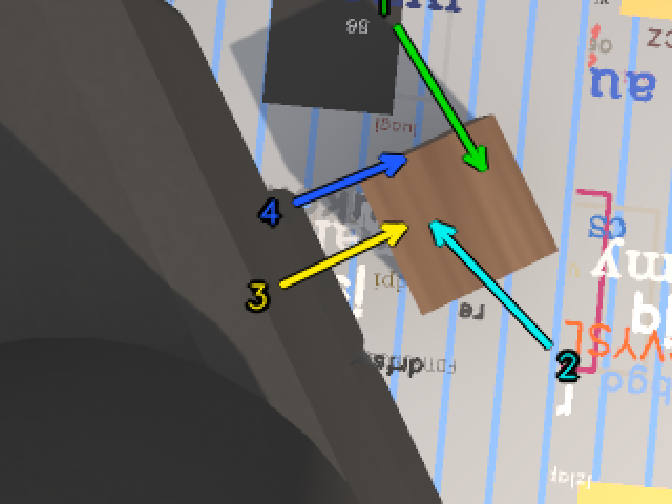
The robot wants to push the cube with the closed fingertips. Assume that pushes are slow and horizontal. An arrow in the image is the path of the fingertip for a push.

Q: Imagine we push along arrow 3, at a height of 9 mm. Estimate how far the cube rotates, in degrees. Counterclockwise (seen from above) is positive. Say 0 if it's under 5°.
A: 0
